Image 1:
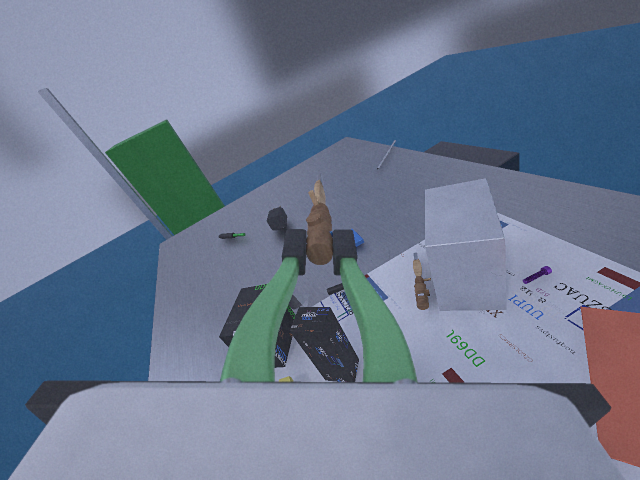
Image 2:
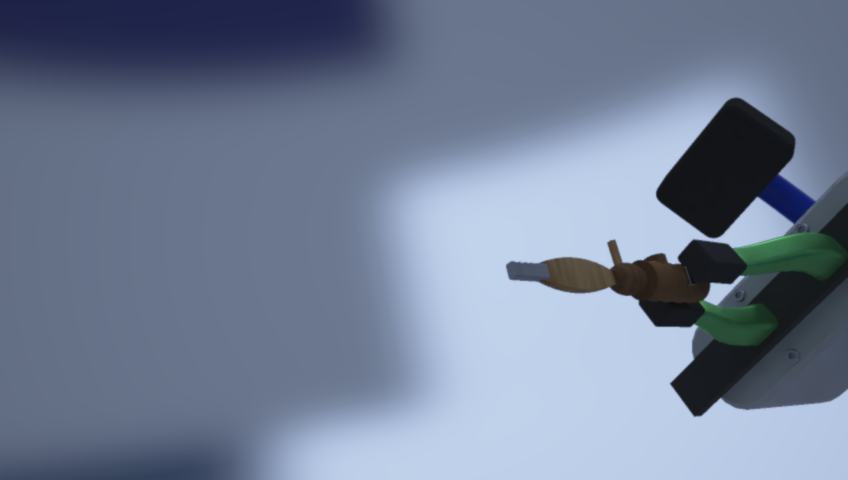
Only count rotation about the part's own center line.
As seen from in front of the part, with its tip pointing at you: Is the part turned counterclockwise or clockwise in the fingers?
clockwise
